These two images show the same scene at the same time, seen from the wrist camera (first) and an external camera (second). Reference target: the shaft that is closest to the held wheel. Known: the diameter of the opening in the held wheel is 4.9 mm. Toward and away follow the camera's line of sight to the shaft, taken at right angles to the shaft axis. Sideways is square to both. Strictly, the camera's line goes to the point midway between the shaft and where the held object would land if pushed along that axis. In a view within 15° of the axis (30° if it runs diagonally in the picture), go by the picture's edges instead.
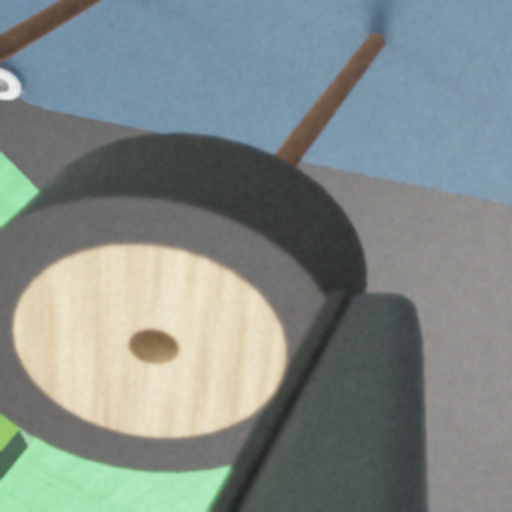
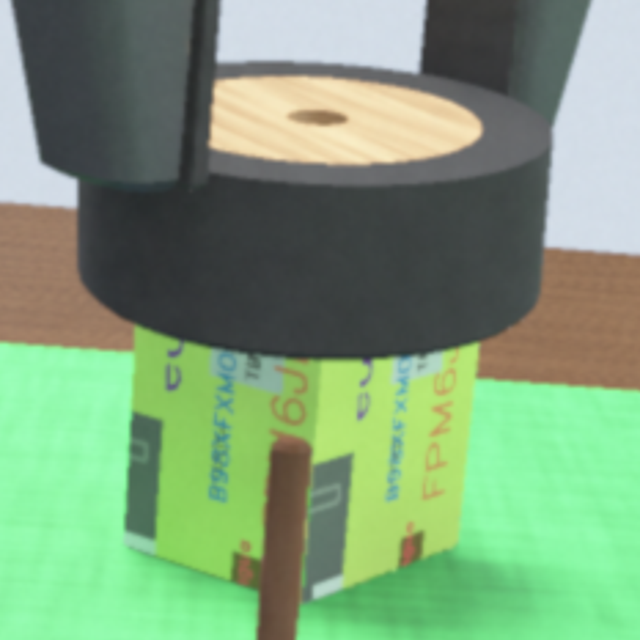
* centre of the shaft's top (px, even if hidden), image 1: (247, 210)
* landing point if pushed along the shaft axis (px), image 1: (257, 197)

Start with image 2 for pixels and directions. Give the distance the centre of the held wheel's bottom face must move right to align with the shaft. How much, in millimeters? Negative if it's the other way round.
-0.5
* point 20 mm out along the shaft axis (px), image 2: (311, 203)
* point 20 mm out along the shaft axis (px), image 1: (167, 315)

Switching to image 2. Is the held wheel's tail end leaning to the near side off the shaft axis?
yes

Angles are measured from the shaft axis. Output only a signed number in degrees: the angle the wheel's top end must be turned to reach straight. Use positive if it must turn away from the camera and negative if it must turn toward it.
6.0
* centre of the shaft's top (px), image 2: (292, 439)

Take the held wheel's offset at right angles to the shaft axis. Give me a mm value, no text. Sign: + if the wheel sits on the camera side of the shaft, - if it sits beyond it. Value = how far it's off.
2.8
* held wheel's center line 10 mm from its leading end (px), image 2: (315, 163)
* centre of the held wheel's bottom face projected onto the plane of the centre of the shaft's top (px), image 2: (297, 449)
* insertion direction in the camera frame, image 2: [-0.10, 0.95, 0.31]
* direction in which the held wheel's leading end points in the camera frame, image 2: [-0.07, 0.91, 0.41]
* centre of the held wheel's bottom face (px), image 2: (310, 284)

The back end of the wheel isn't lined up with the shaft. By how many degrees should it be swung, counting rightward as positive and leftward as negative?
+2.1°

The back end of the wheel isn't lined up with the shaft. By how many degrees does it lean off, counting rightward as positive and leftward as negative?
-2.1°
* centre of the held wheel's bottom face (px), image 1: (205, 265)

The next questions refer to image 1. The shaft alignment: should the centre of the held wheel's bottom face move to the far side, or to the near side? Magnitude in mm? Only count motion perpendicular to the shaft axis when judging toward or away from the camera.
far side, 2.8 mm
